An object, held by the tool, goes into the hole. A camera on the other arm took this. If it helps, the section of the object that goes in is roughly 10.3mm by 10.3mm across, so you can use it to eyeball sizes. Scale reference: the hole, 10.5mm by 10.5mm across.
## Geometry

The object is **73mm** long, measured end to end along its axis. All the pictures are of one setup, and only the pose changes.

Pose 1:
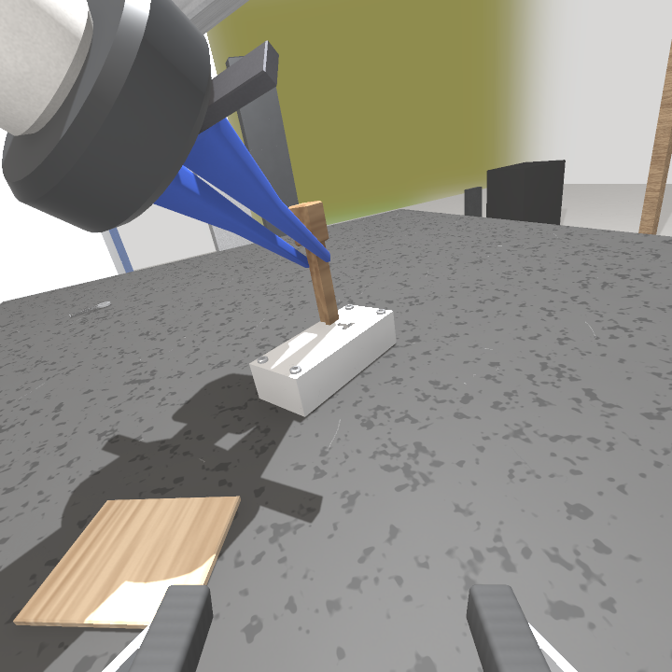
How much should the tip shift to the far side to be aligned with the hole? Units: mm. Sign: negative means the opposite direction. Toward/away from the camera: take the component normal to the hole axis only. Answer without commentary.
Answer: -9.3

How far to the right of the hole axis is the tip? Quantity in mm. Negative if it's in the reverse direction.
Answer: -9.2

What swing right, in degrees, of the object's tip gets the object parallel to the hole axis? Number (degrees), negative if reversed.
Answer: -0.9
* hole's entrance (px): (343, 325)
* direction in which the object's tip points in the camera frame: [0.17, 0.90, 0.39]

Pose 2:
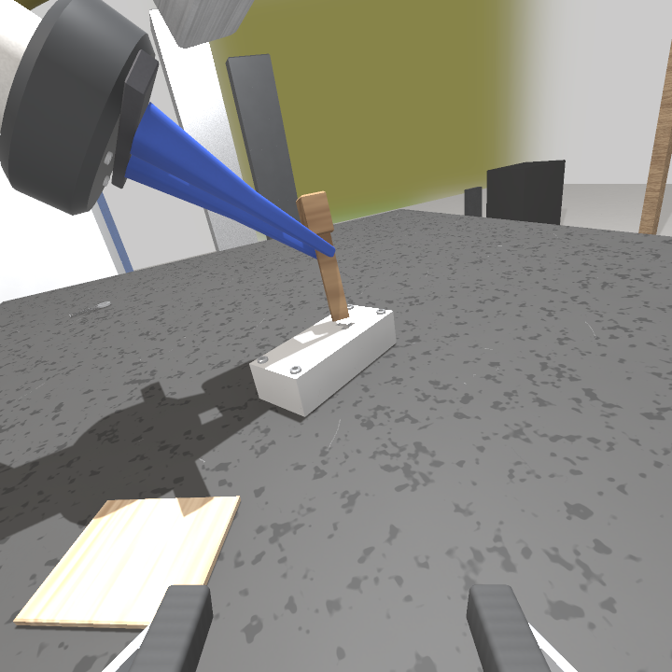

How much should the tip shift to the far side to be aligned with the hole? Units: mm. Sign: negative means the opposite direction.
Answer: 2.4

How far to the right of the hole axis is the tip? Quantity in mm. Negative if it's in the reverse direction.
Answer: -2.1

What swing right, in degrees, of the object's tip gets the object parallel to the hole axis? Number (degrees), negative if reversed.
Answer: -3.7
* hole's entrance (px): (343, 325)
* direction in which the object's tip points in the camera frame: [0.23, 0.95, 0.23]

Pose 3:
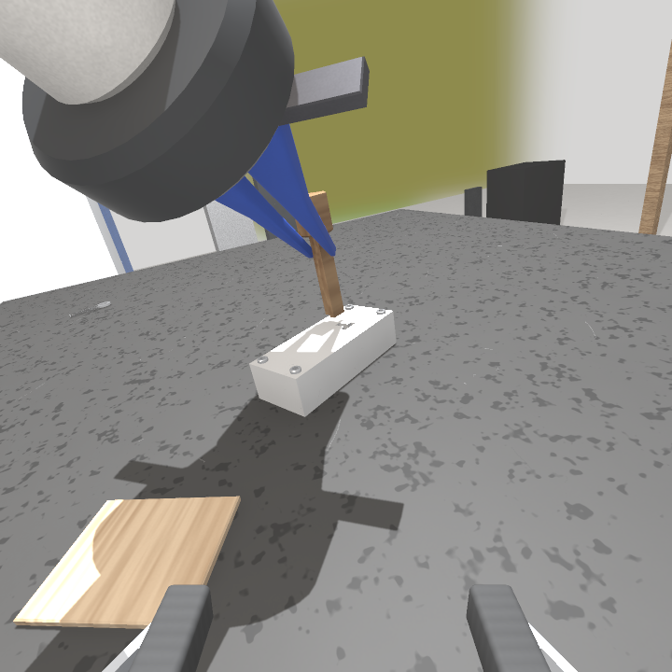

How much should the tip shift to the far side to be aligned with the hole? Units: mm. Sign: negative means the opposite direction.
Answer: -8.2

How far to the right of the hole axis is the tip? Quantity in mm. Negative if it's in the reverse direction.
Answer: -5.4

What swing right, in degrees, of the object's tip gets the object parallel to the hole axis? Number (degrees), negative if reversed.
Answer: -1.7
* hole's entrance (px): (343, 325)
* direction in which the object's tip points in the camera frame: [0.19, 0.90, 0.40]

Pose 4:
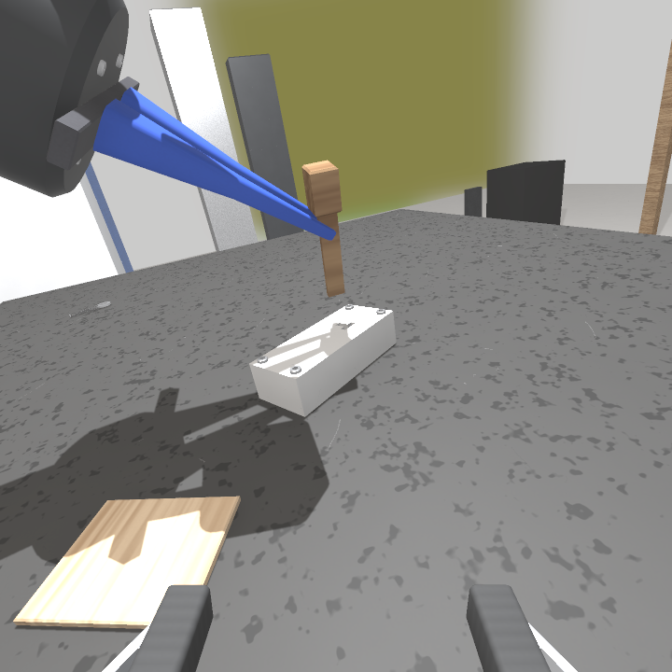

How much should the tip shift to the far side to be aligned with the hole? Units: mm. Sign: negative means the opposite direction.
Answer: -4.8

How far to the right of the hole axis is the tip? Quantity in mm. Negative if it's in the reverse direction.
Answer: -2.4

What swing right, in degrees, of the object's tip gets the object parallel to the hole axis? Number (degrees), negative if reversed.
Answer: 2.6
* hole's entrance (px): (343, 325)
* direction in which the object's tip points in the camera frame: [0.09, 0.76, 0.65]

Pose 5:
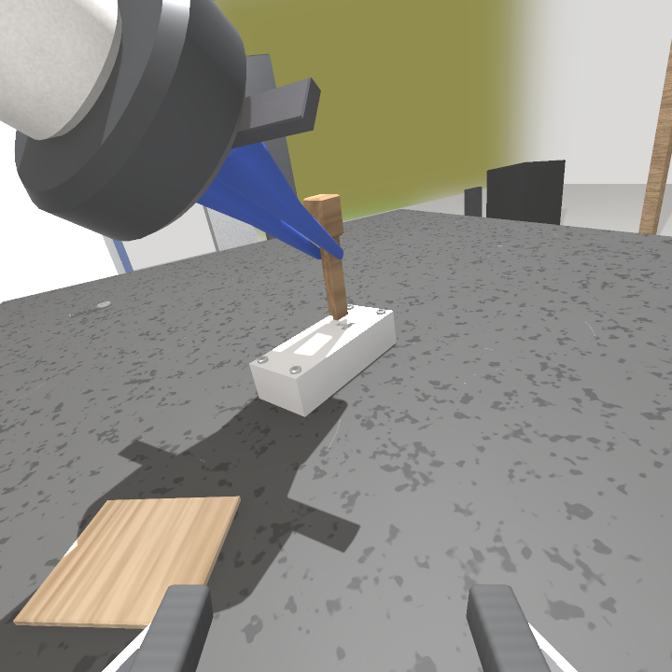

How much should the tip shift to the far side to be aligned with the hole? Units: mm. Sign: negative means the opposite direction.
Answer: -8.6

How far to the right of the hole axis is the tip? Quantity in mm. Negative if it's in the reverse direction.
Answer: -3.3

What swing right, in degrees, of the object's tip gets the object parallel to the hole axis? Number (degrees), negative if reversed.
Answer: 2.1
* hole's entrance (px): (343, 325)
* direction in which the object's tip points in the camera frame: [0.12, 0.88, 0.46]

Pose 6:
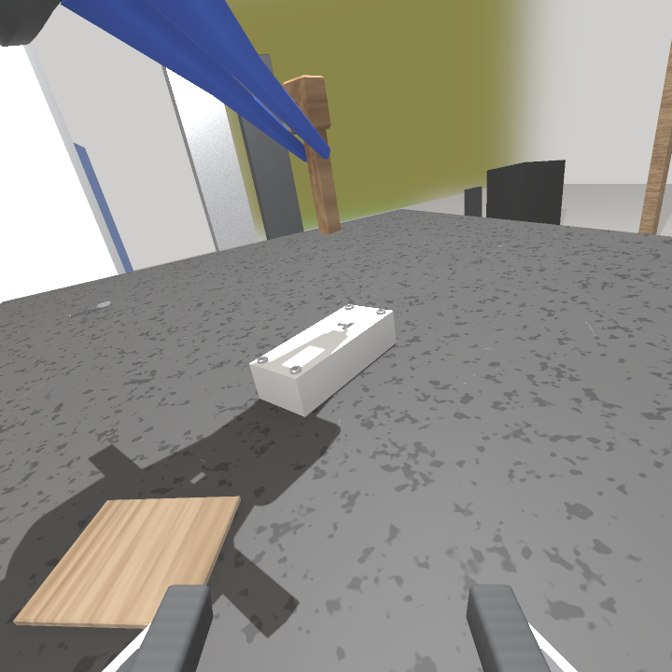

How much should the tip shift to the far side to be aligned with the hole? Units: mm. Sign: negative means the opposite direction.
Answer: 0.0

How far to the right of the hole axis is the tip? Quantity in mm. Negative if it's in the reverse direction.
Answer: 0.0

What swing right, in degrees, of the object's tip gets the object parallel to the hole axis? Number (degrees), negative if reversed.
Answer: 0.0
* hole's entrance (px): (343, 325)
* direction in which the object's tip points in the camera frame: [0.16, 0.89, 0.43]

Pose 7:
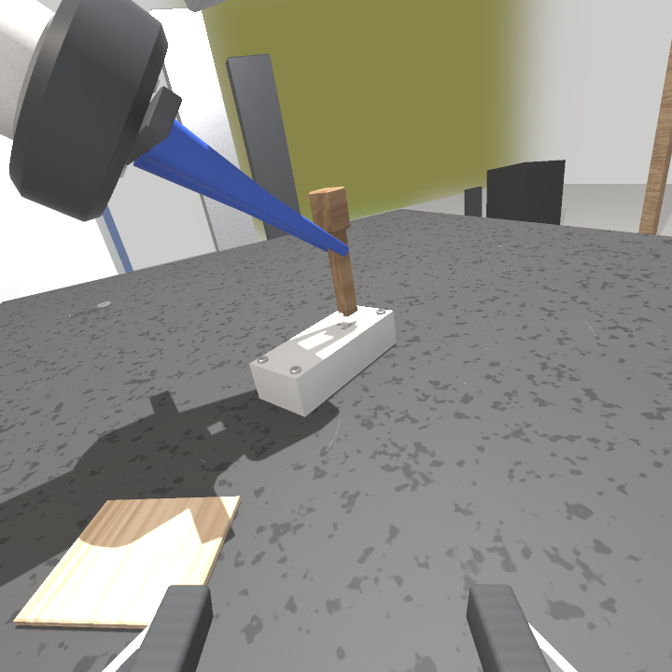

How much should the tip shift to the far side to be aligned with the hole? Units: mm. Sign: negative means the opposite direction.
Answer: -3.3

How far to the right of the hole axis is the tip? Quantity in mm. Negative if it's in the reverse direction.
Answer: 2.7

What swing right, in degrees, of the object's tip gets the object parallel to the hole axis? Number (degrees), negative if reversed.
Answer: 0.0
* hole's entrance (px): (343, 325)
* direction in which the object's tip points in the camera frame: [0.16, 0.89, 0.43]

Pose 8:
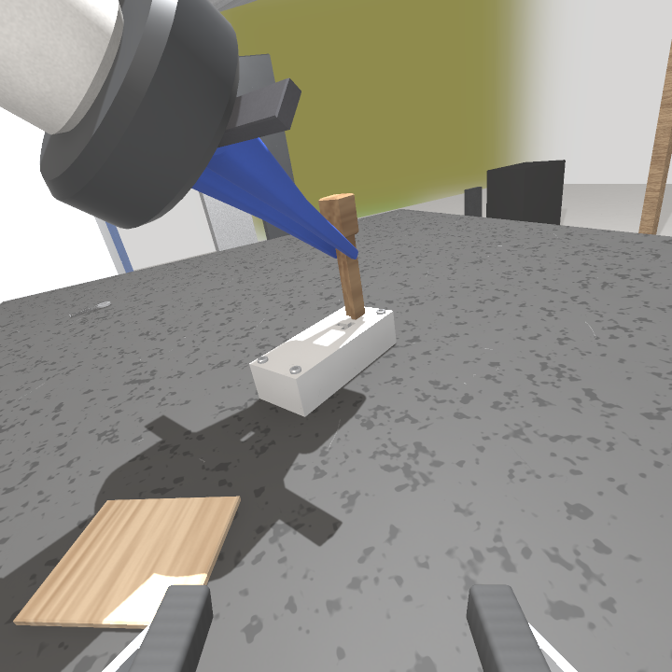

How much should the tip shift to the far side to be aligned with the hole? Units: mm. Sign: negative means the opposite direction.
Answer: -7.6

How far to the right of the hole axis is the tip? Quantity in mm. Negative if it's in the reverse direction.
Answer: 7.3

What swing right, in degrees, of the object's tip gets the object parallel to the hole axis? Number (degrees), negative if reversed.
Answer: 0.0
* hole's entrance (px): (343, 325)
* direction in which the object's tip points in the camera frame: [0.16, 0.89, 0.43]
